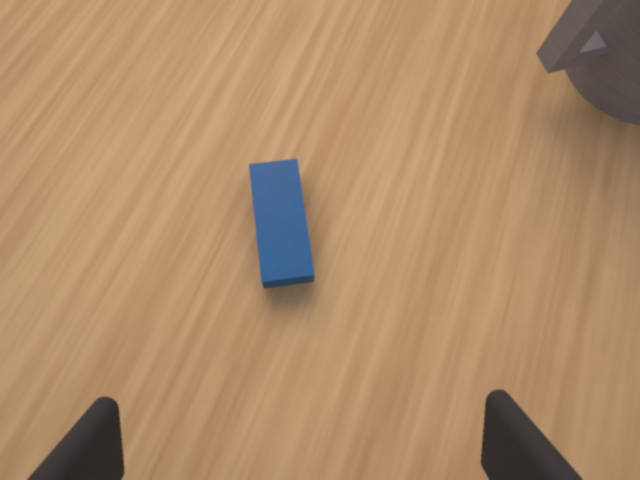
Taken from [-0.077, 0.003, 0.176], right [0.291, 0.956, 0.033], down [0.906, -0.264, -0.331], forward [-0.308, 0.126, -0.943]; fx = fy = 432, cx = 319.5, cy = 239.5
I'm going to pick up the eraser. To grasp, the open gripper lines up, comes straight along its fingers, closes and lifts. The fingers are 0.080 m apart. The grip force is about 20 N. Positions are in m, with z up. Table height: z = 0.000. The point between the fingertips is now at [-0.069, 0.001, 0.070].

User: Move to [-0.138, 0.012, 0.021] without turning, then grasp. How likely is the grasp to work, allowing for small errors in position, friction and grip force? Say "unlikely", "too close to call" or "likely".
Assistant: unlikely

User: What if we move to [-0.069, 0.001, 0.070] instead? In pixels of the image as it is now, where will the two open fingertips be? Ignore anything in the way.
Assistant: [124, 437] and [484, 429]

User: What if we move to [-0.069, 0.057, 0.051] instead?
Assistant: [355, 366] and [635, 361]
